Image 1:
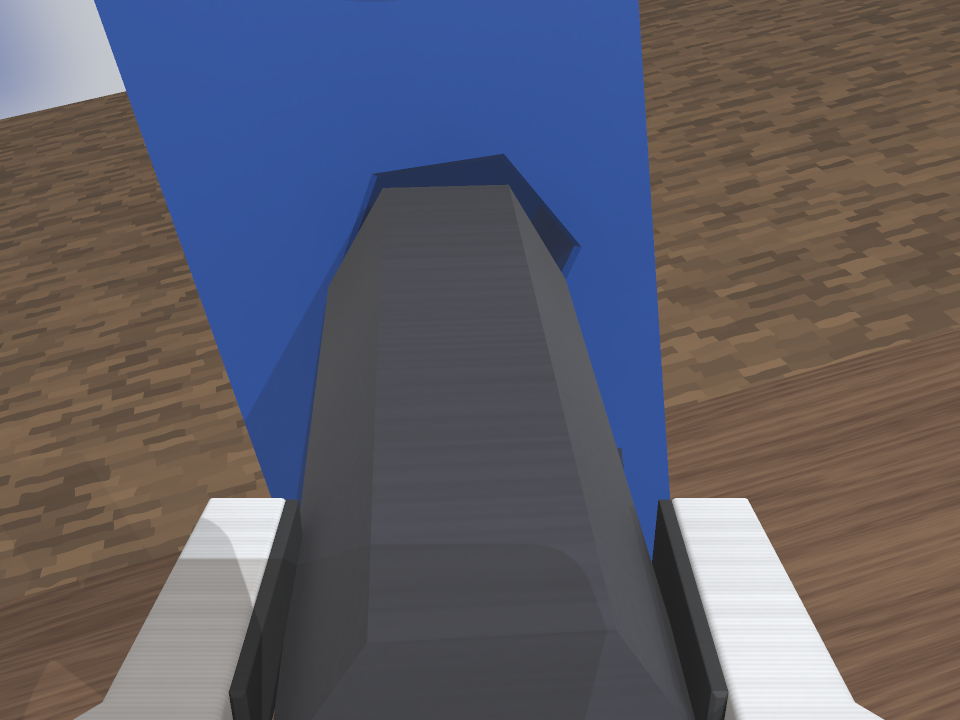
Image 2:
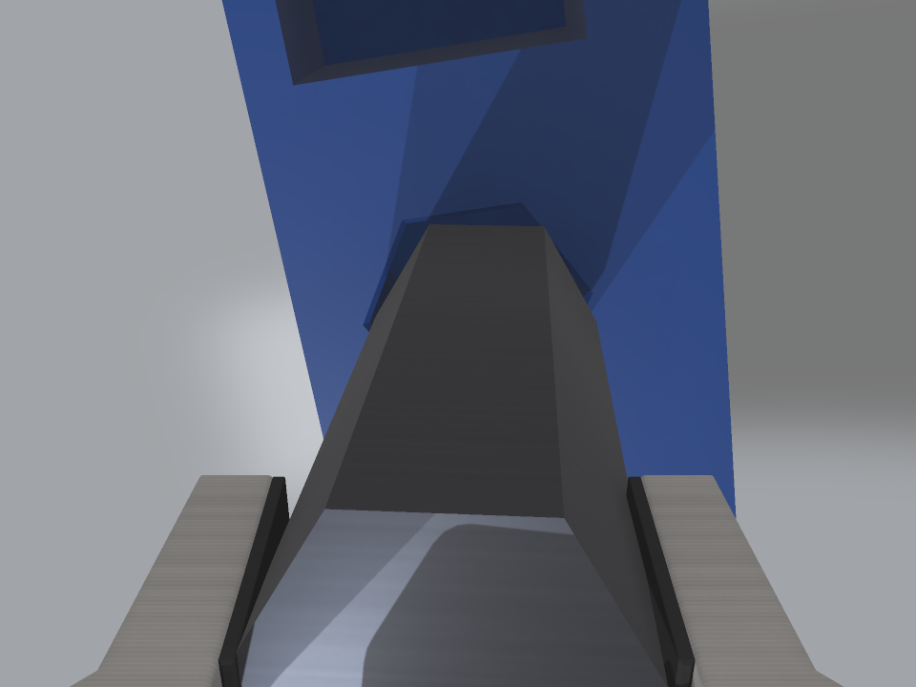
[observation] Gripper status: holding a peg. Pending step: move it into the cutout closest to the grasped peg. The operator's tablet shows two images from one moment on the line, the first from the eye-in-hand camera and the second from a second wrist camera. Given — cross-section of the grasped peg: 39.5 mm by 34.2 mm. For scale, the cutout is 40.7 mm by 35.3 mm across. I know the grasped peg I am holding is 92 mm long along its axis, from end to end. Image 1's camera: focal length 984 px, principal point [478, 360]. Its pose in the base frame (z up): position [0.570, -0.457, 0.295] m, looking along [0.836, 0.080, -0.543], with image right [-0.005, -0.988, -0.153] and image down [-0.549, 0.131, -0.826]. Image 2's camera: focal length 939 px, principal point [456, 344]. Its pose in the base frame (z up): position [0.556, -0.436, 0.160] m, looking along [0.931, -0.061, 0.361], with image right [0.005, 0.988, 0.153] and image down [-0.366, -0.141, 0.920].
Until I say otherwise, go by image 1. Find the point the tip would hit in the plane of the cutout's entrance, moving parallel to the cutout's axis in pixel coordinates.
[448, 266]

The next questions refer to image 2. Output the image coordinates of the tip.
[485, 318]

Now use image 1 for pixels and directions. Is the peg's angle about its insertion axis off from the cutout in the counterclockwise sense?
No.

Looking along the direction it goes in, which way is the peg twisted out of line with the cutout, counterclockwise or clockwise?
It's twisted 8.9° clockwise out of line.

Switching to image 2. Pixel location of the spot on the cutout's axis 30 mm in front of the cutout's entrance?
[477, 373]

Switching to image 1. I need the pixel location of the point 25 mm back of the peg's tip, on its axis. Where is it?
[454, 363]

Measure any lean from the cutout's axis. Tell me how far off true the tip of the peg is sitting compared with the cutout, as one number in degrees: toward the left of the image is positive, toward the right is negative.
3.0°

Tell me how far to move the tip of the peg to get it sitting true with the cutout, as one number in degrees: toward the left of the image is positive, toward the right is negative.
-3.0°

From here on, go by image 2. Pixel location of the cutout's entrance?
[476, 308]

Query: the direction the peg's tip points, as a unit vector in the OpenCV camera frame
[0.07, -0.38, 0.92]

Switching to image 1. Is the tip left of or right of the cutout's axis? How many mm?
1 mm left

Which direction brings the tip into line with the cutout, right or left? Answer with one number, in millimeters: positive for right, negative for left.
1

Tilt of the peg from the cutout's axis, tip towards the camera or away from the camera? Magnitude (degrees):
0.7° away

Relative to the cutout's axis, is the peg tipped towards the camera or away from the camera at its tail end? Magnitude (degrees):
0.7° towards

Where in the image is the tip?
[447, 282]

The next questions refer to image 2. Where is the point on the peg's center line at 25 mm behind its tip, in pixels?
[479, 374]

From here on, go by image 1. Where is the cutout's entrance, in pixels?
[456, 265]

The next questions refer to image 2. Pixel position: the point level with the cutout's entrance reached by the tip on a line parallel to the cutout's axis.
[485, 307]

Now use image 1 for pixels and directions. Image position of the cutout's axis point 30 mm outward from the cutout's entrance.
[456, 361]

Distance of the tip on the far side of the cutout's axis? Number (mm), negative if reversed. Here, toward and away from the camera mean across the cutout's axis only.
0

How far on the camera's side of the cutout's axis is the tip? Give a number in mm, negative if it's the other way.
0
